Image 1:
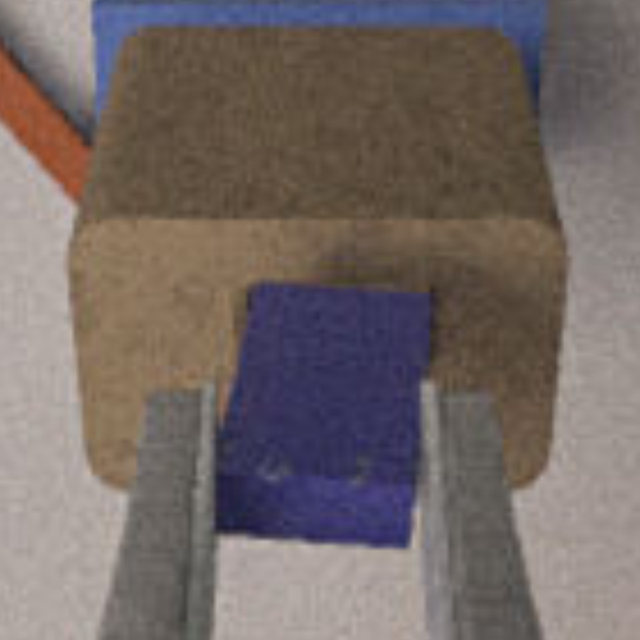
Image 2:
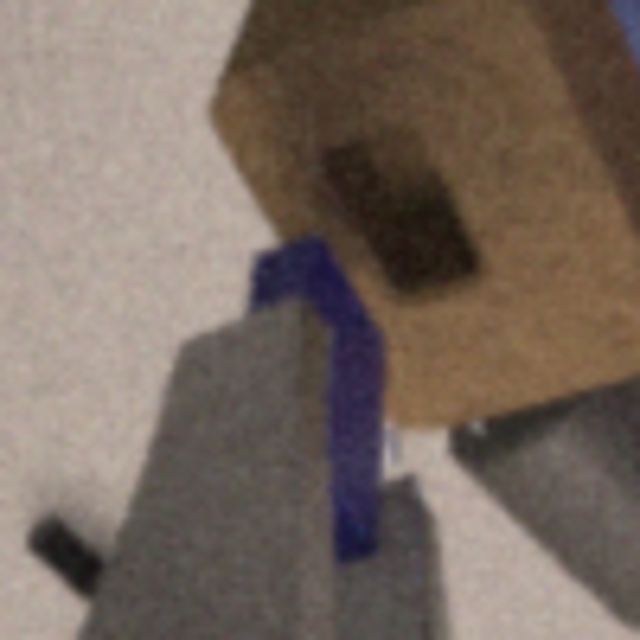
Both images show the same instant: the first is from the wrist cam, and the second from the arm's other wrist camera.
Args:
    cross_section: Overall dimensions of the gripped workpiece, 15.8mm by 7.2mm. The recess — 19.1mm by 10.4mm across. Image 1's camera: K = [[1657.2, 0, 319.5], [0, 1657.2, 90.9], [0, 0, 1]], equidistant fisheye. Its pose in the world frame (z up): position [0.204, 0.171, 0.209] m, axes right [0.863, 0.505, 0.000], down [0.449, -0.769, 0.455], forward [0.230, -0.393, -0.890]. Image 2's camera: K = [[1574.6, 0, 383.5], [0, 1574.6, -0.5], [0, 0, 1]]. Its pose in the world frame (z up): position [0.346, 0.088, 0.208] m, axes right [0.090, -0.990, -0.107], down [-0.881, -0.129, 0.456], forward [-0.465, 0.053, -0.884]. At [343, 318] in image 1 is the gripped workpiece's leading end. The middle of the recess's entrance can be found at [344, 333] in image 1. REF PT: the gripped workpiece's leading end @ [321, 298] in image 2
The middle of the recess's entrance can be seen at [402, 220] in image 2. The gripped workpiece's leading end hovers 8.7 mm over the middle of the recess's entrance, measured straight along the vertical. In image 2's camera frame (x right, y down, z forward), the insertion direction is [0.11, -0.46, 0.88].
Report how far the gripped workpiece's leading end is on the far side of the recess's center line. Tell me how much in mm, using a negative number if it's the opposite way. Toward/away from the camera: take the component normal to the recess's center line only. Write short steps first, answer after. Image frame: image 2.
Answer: Image 2: tip at [321, 298], recess at [402, 220]
Image 1: tip at [343, 318], recess at [344, 333]
Let g be the gap along the axis, d the offset away from image 2's camera, and s the offset to the right in image 2
s ≈ -6.4 mm
In image 2 it looks 8.7 mm out along the axis: 0.58 g + 0.81 d + 0.03 s = 8.7
In image 1 it looks -1.4 mm out along the axis: 0.58 g - 0.48 d + 0.66 s = -1.4
Solving: g = 8.8 mm, d = 4.7 mm
Answer: +4.7
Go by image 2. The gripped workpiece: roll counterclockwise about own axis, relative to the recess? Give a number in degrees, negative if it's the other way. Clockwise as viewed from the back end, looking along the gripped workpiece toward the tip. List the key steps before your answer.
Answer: Across its tip, its midline runs from [288, 309] to [354, 286]
Matched to the recess, that would run from [288, 309] to [354, 286]
So it's rolled about 0°
Answer: 0
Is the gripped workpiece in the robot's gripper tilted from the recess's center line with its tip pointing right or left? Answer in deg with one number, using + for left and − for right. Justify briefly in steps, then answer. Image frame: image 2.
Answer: Tip at [321, 298]
10 mm back along its center line: [314, 373]
If it were straight, that would be at [306, 366]
The difference has a component of 9.9 px right
At about 10.91 px/mm, that's 9.9 / 10.91 = 0.9 mm
Its back end leans asin(0.9 / 10) = 5° that way, so its tip points left
Answer: +5
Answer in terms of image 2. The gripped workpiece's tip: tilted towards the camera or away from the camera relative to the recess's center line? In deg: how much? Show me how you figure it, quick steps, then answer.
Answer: If it were straight, the gripped workpiece would be seen about 39° from end-on
It's seen about 43° from end-on
Its back end leans 43 - 39 = 4° away from the camera, so its tip points towards the camera
Answer: 4° towards
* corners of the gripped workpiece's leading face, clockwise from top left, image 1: [255, 280], [432, 291], [429, 354], [257, 343]
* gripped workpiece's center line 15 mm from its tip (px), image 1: [325, 425]
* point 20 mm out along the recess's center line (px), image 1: [347, 465]
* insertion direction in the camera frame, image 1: [0.00, -0.46, 0.89]
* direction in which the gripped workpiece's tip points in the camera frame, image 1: [0.11, -0.48, 0.87]
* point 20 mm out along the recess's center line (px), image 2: [381, 349]
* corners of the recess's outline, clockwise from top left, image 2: [315, 161], [410, 128], [488, 277], [395, 305]
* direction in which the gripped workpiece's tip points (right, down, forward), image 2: [0.03, -0.53, 0.85]
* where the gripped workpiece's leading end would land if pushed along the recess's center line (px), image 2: [333, 244]
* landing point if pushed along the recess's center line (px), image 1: [342, 265]
